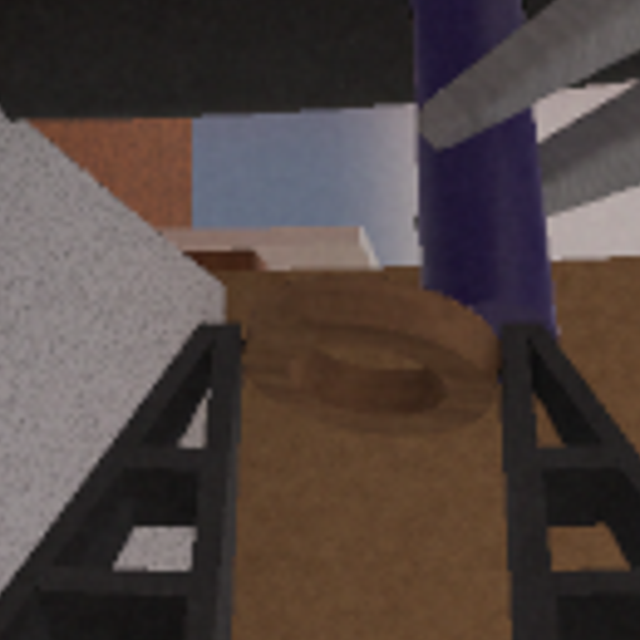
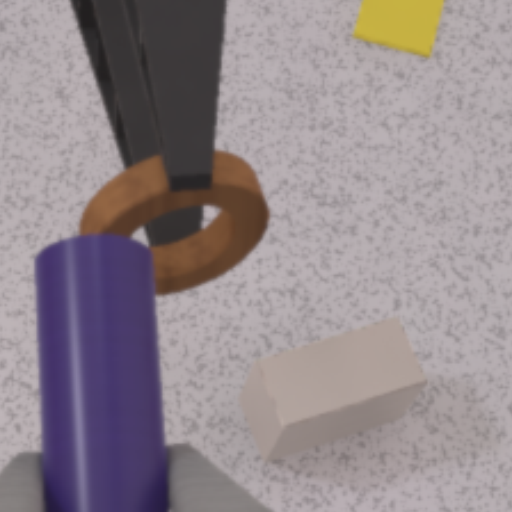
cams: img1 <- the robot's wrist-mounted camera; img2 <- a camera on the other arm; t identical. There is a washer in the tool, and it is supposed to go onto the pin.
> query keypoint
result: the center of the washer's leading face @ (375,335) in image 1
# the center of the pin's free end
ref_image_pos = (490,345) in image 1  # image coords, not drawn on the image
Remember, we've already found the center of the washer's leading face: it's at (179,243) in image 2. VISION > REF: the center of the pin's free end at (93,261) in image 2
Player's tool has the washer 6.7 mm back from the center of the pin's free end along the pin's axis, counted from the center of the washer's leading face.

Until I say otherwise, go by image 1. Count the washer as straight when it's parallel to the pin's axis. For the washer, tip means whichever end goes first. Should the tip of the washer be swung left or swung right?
It should be swung left.
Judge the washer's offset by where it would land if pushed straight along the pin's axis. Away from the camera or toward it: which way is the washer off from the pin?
toward
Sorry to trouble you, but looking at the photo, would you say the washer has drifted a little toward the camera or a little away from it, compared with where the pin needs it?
toward
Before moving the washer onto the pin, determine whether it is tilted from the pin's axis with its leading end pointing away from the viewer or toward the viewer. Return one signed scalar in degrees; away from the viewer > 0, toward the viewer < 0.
-11
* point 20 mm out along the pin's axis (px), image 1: (502,526)
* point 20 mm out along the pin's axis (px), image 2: (84,94)
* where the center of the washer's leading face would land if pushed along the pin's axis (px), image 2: (183,297)
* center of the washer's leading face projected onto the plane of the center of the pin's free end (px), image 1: (375,276)
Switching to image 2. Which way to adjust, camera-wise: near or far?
Near.
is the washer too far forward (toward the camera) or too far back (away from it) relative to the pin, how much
too far back, 11 mm
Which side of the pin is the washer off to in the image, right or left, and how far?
Right, 10 mm
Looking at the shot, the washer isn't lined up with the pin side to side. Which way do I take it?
Left
